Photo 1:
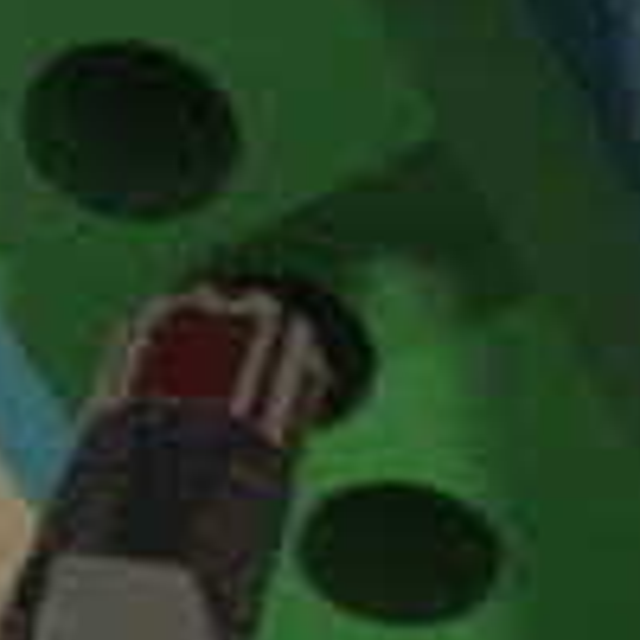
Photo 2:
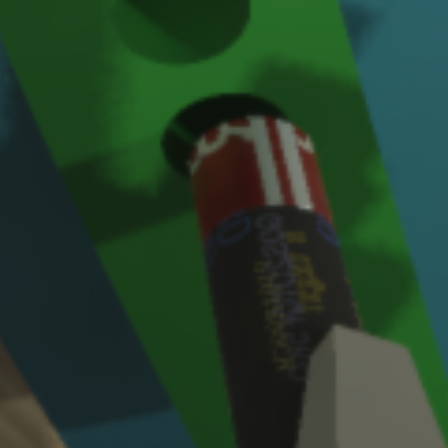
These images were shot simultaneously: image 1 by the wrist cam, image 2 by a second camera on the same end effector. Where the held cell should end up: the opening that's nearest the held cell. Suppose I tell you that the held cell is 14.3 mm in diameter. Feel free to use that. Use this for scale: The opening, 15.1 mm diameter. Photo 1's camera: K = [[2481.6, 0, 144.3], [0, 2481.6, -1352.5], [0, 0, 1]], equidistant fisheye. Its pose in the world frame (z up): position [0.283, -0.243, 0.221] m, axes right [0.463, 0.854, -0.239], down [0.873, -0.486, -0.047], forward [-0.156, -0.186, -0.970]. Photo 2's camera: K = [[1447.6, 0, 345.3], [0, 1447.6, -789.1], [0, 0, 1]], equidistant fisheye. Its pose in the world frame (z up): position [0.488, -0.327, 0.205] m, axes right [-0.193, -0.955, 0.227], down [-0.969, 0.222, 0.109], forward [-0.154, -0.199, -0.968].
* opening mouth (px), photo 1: (268, 356)
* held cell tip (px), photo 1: (222, 362)
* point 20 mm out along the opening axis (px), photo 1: (204, 529)
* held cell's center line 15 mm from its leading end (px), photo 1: (179, 486)
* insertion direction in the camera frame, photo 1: [0.24, 0.05, 0.97]
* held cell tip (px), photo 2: (251, 158)
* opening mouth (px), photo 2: (226, 139)
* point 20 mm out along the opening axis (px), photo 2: (257, 258)
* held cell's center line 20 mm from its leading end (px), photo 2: (277, 282)
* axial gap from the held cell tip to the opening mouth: 2 mm
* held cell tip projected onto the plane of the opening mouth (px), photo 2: (247, 145)
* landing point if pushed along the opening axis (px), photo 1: (229, 344)
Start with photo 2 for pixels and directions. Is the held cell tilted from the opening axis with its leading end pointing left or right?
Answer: right
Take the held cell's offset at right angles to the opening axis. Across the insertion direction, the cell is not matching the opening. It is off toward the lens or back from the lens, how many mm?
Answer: Back from the lens, 2 mm.
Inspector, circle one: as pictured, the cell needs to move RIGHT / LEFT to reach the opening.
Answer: Left
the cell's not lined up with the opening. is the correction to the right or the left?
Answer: to the left
